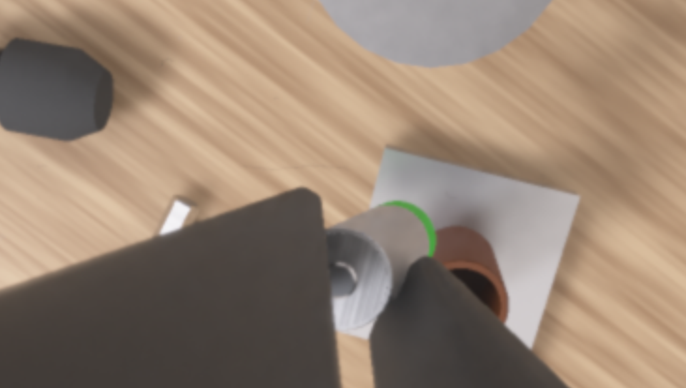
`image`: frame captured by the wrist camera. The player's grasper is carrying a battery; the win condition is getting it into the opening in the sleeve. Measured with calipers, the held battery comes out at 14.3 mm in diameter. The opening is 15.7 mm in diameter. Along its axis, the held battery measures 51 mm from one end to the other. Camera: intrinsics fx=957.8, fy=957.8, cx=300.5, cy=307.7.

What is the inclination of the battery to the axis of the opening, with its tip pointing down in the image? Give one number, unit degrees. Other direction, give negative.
5

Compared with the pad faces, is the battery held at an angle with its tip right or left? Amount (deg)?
Right, 17°

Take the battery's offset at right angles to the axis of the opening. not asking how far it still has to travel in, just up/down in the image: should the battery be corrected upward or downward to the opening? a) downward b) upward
a

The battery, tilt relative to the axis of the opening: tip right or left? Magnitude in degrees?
Right, 8°

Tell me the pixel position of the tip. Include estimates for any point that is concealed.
(397, 239)

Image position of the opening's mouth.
(460, 306)

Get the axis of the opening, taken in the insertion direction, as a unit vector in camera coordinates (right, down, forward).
[0.12, -0.27, 0.95]

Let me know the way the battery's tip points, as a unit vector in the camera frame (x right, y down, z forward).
[0.25, -0.18, 0.95]

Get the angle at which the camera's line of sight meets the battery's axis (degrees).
11°

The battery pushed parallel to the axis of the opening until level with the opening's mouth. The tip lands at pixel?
(398, 231)

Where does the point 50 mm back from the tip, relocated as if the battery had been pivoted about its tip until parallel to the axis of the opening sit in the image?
(388, 313)
